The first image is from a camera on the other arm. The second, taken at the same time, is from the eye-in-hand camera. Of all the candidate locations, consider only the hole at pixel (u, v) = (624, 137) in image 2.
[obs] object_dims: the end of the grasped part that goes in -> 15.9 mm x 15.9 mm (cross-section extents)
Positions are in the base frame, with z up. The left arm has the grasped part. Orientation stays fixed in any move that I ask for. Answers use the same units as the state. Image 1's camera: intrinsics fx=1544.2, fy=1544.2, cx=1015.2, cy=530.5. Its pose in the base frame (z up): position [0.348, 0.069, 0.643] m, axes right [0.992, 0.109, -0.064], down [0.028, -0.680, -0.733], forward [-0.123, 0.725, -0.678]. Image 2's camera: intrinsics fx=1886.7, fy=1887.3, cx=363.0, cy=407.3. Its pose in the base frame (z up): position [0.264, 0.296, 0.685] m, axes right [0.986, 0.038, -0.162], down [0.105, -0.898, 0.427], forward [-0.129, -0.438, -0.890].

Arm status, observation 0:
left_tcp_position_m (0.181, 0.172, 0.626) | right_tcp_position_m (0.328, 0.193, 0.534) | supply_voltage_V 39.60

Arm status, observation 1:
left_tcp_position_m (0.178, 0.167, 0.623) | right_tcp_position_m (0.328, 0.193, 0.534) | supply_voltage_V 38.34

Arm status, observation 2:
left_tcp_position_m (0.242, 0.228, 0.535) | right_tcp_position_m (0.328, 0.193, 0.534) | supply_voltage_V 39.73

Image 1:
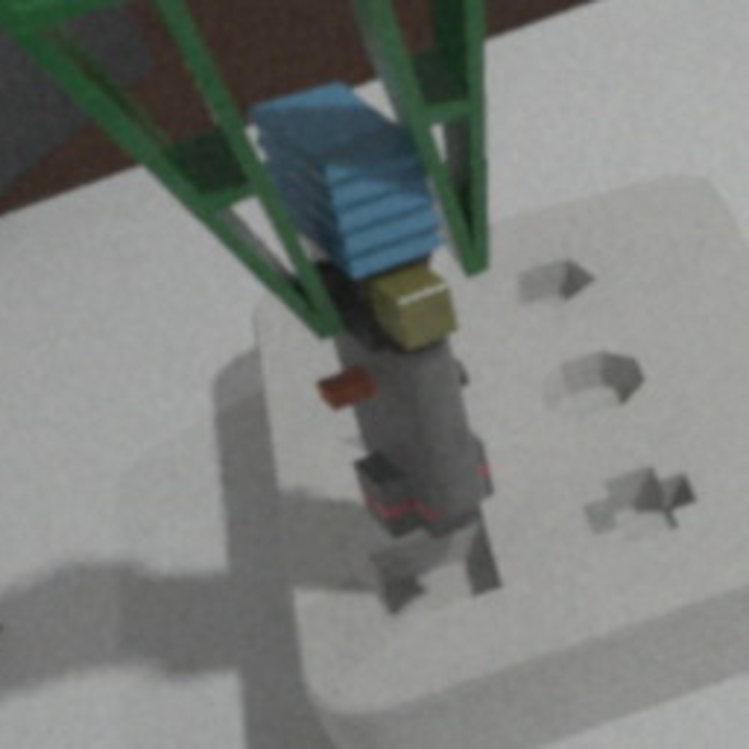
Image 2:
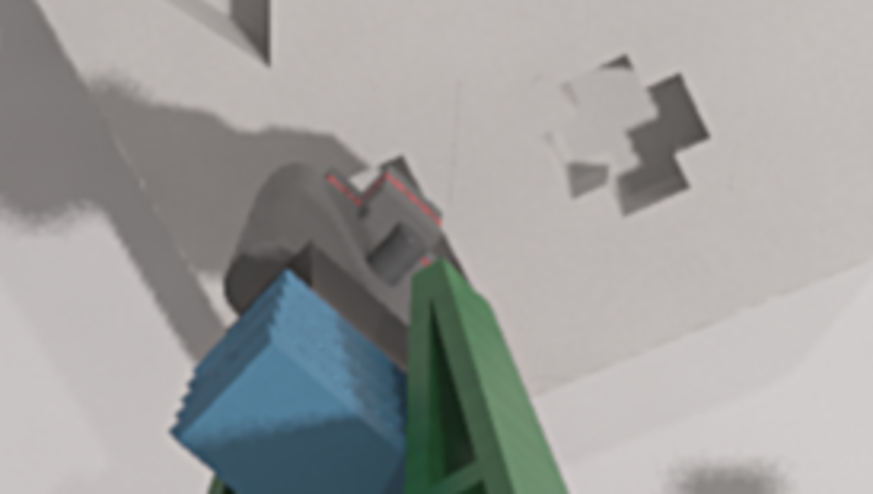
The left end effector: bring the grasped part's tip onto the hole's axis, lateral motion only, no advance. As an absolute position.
(0.268, 0.239, 0.535)

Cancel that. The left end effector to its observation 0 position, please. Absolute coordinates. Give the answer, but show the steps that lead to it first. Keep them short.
Now at (0.242, 0.228, 0.535)
Move by (-0.061, -0.056, 0.091)
x: 0.242 - 0.061 = 0.181
y: 0.228 - 0.056 = 0.172
z: 0.535 + 0.091 = 0.626
Answer: (0.181, 0.172, 0.626)

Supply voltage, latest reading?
39.73 V

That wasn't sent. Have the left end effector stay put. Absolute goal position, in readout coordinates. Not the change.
(0.242, 0.228, 0.535)
